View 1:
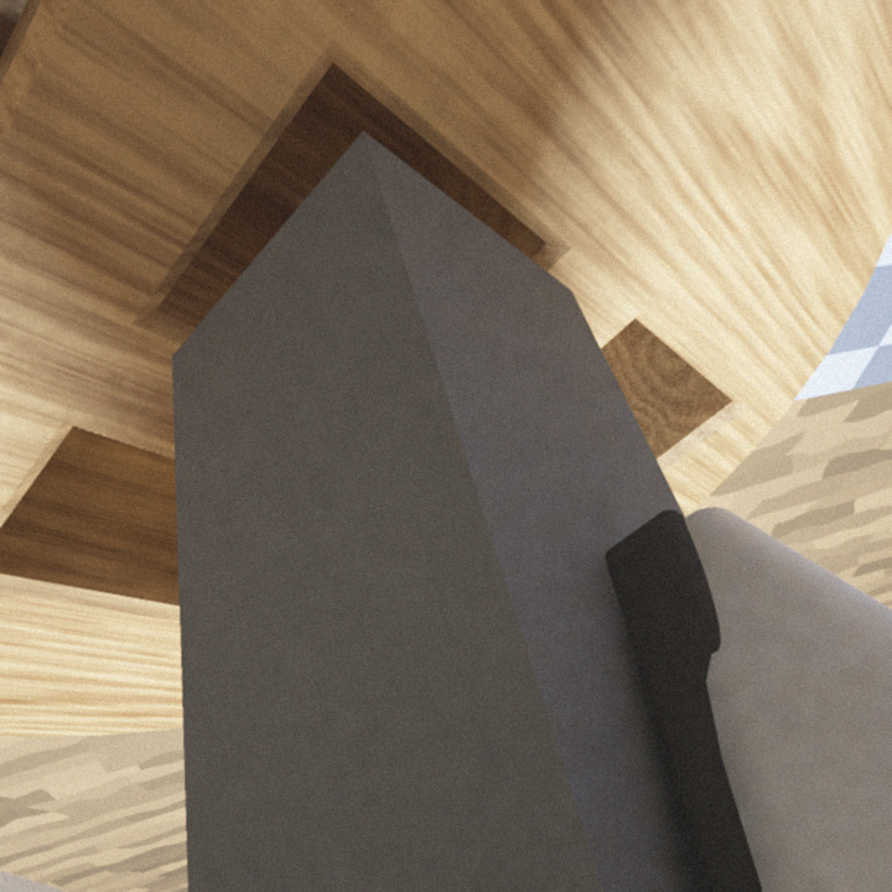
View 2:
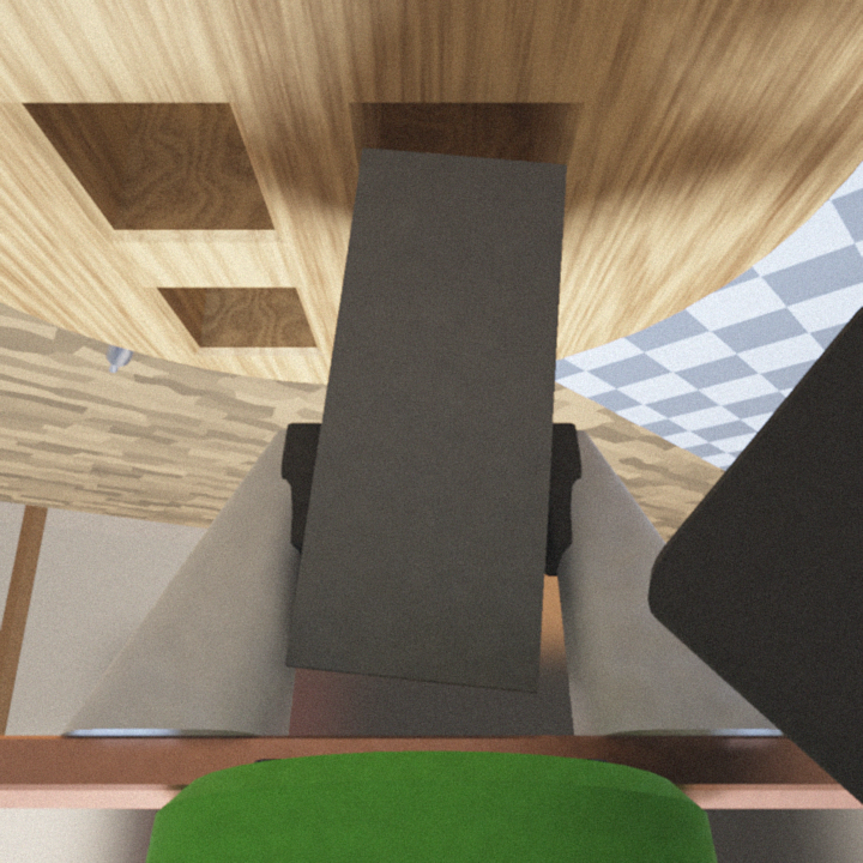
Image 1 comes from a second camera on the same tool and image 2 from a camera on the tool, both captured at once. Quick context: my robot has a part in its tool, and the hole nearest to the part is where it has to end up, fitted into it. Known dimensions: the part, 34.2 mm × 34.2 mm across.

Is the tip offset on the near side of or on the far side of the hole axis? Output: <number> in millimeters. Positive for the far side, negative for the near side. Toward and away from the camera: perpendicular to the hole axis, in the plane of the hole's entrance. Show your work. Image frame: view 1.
View 1: tip at [379, 320], hole at [363, 283]
View 2: tip at [460, 214], hole at [461, 182]
Let g be the gap along the axis, d the offset away from view 1's camera, and s the offset to the right in view 1
s ≈ 0.5 mm
In view 1 it looks 4.6 mm out along the axis: 0.58 g + 0.81 d = 4.6
In view 2 it looks -0.3 mm across the axis (right is positive): -0.63 d + 0.78 s = -0.3
Solving: g = 6.4 mm, d = 1.1 mm
Final answer: 1.1

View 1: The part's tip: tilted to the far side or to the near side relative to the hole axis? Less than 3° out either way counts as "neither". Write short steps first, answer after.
Tip at [379, 320]
50 mm back along its center line: [496, 756]
If it were straight, that would be at [517, 731]
The difference has a component of 22.1 px to the far side
At about 3.99 px/mm, that's 22.1 / 3.99 = 5.5 mm
Its back end leans asin(5.5 / 50) = 6° that way, so its tip points to the near side
Final answer: near side
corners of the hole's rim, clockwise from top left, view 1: [336, 69], [552, 251], [380, 421], [155, 319]
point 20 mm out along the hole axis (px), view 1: [398, 392]
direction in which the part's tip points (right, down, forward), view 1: [-0.24, -0.80, 0.55]
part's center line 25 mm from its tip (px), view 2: [448, 334]
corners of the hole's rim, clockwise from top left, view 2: [361, 111], [571, 111], [539, 237], [377, 237]
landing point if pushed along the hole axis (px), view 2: [460, 186]
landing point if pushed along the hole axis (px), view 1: [369, 289]
